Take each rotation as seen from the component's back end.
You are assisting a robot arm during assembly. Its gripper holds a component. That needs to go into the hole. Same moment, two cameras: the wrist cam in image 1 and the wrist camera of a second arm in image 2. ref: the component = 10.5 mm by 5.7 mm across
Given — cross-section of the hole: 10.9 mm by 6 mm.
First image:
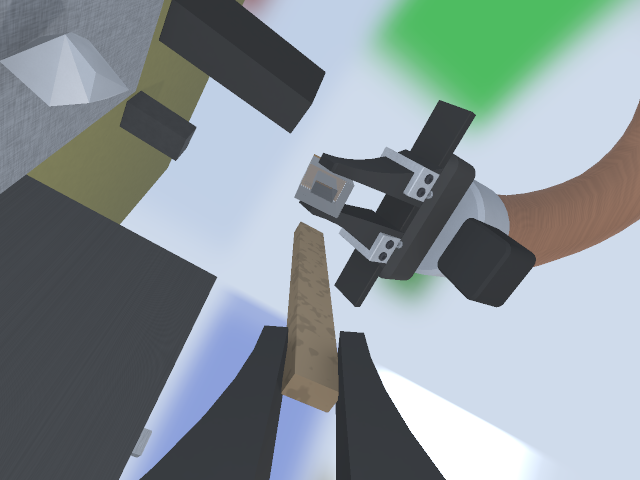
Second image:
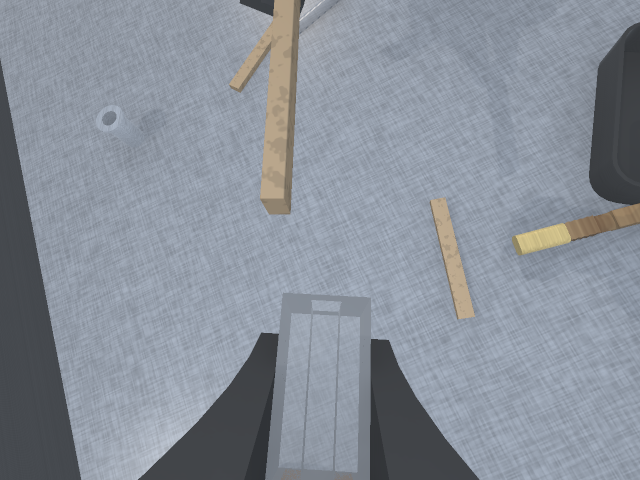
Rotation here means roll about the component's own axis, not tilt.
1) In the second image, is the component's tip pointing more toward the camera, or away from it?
Toward
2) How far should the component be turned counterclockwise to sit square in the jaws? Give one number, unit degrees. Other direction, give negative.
26
